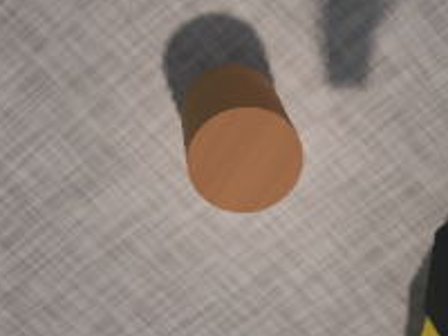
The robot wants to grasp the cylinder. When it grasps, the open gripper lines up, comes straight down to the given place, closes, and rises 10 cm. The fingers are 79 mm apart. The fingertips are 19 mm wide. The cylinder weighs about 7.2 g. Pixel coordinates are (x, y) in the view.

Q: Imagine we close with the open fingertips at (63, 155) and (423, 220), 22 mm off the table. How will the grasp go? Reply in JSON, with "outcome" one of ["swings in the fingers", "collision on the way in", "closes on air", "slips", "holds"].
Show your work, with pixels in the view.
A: Way in: clear.
The fingers overlap it by 6 mm from their tips.
Width at the pads: 23 mm
Once gripped, the pads press on it about 5° from head-on.
Weight: about 7.2 g
Center of mass: (236, 134), 6 mm horizontally from the middle of where it's gripped
The pads can hold that.
Answer: {"outcome": "holds"}
